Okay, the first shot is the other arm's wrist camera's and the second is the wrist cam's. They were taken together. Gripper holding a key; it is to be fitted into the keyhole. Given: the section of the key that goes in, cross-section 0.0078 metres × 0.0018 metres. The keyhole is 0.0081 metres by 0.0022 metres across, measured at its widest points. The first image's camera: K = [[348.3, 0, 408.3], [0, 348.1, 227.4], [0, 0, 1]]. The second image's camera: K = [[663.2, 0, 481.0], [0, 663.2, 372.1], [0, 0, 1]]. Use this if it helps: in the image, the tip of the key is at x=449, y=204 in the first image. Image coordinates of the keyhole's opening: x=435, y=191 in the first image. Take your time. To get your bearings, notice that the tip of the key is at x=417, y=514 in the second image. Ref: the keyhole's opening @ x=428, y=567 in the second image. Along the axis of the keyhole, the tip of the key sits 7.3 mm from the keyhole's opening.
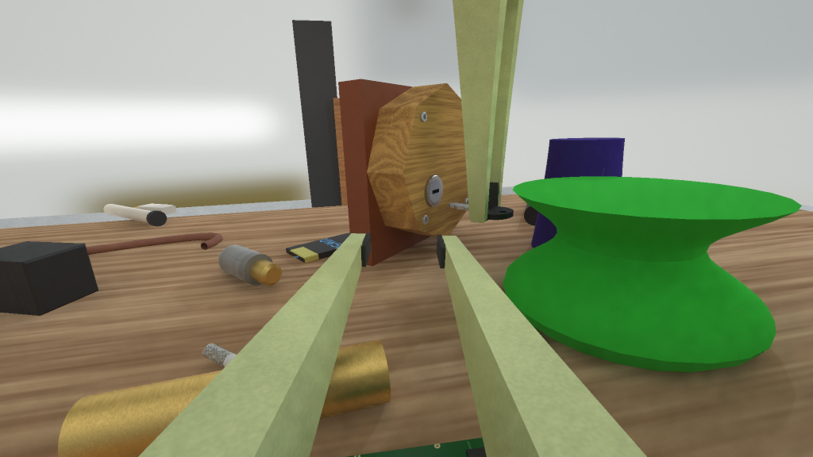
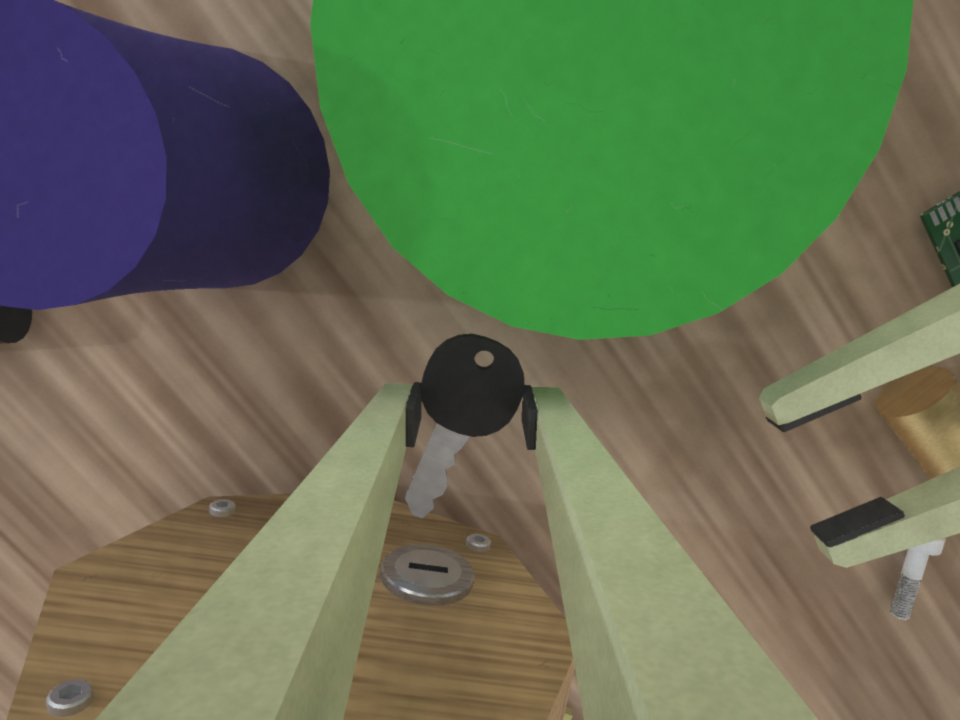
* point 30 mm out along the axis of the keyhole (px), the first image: x=482, y=195
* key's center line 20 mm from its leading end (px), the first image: x=476, y=209
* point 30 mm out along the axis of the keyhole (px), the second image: x=448, y=432
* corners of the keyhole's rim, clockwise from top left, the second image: x=409, y=562, x=448, y=567, x=447, y=573, x=408, y=568
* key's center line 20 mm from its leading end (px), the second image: x=452, y=433
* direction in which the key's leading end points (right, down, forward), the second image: [-0.38, 0.89, 0.23]
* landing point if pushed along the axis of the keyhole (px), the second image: x=413, y=544
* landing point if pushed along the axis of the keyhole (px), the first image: x=439, y=203
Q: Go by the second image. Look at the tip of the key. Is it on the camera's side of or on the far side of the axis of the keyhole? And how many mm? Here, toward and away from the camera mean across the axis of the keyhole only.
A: 8 mm to the far side
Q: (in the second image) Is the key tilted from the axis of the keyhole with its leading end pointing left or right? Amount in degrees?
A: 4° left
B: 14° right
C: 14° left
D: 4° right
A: C
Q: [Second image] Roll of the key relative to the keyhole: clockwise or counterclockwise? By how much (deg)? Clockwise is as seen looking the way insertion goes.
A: 0°
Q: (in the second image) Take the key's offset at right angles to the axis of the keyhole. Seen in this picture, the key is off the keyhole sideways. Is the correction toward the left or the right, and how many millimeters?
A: Toward the right, 4 mm
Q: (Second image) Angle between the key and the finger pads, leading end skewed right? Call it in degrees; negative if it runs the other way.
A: -21
